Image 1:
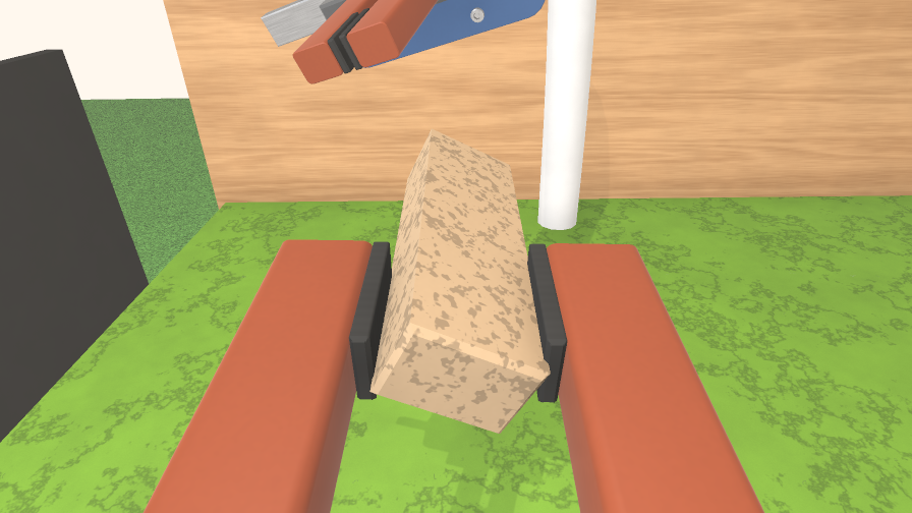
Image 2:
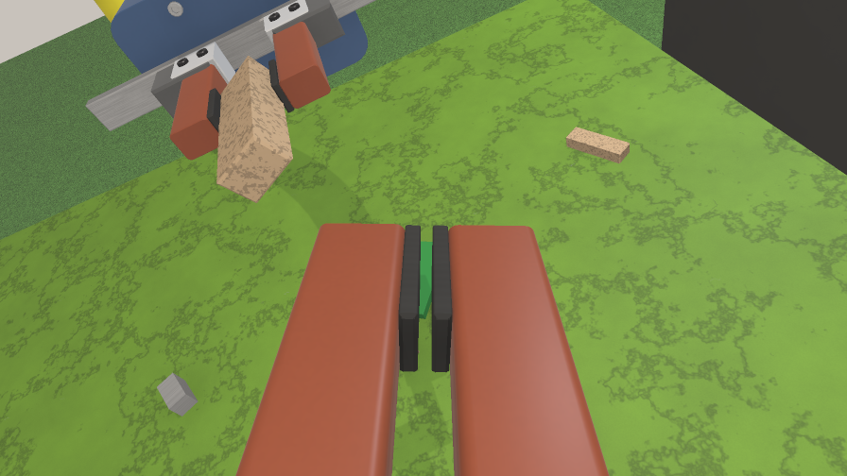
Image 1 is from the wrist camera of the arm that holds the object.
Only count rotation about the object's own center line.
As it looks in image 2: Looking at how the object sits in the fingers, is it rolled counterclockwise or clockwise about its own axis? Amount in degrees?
26 deg counterclockwise

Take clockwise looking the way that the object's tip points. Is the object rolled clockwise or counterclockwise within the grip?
clockwise

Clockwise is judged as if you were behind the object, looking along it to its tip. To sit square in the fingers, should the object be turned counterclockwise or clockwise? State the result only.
counterclockwise

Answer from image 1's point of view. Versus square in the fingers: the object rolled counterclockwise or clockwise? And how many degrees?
26 deg clockwise
